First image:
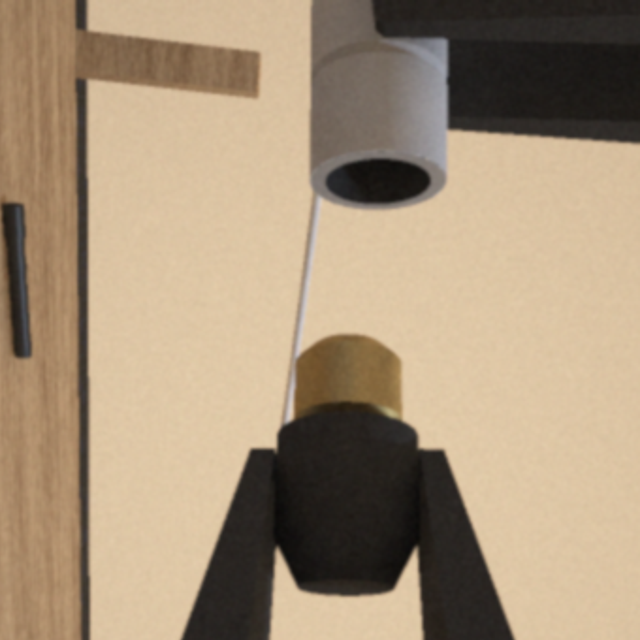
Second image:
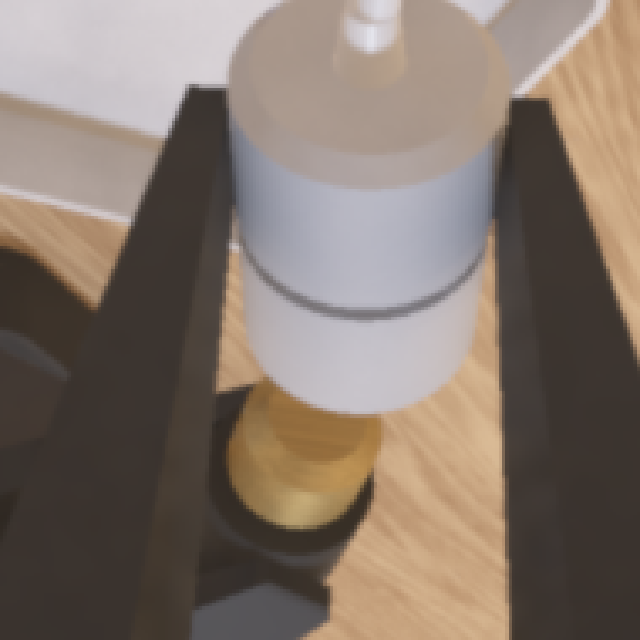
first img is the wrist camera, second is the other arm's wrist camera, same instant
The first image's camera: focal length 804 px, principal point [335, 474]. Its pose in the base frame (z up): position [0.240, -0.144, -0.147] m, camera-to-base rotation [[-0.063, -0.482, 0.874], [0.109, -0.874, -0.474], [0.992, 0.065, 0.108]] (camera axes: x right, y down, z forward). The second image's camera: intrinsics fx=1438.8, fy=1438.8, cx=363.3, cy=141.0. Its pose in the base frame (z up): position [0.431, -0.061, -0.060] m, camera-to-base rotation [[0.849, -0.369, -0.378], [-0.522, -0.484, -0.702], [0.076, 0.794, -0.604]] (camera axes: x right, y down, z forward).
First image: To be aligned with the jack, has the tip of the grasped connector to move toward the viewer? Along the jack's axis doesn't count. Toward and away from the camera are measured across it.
No
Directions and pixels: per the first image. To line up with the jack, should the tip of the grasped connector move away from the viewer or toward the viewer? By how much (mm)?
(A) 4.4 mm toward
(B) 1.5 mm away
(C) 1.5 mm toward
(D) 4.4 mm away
D
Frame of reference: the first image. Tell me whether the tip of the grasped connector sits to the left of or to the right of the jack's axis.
Left
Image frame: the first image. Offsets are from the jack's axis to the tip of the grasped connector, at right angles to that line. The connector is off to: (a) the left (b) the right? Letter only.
a
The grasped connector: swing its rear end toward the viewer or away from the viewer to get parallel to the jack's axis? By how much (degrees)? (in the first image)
Away, 13°
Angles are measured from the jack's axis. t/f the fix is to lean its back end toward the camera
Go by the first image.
false
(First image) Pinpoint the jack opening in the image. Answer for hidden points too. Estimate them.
[378, 182]
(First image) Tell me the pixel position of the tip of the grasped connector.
[348, 351]
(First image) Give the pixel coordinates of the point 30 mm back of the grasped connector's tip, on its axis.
[346, 545]
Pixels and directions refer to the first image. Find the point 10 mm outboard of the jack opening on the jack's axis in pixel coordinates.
[377, 243]
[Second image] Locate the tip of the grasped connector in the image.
[317, 416]
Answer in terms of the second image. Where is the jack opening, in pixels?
[360, 311]
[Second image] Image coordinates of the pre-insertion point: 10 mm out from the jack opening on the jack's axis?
[357, 367]
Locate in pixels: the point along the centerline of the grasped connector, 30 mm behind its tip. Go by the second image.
[263, 527]
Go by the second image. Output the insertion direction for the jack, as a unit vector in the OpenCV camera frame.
[0.02, -0.65, -0.76]
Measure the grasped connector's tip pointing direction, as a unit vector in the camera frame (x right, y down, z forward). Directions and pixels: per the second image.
[0.25, -0.61, -0.75]
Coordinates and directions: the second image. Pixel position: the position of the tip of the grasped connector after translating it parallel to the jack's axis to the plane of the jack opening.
[317, 269]
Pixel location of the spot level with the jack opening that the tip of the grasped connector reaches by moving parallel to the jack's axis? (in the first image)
[349, 170]
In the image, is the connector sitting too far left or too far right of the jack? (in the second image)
Left
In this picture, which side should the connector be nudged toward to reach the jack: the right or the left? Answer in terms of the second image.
It should be nudged toward the right.
